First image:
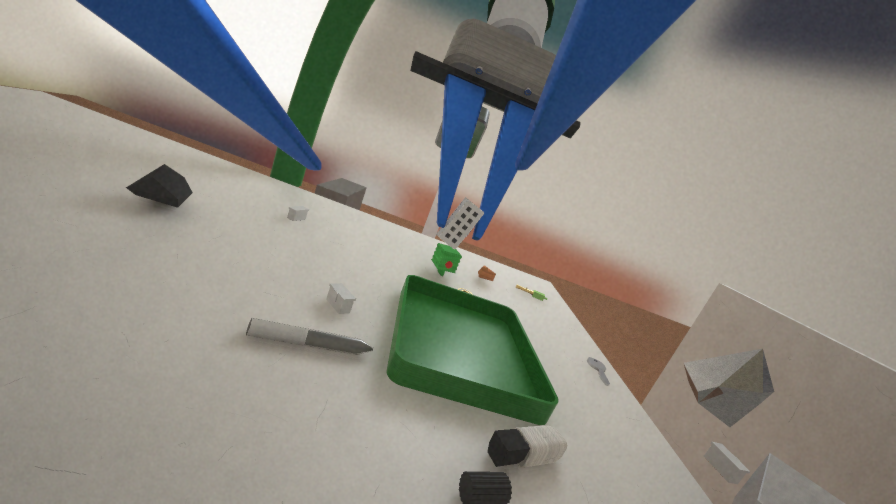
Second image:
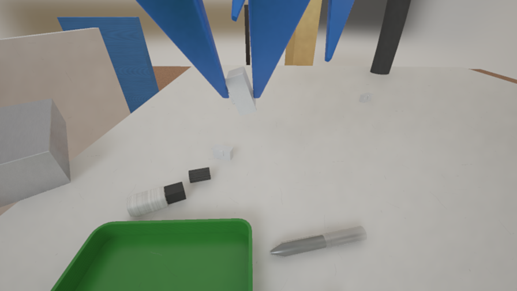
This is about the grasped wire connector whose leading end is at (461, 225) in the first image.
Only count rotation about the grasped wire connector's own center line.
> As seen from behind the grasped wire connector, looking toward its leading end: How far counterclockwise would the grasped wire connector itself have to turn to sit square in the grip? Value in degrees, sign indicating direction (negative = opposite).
-18
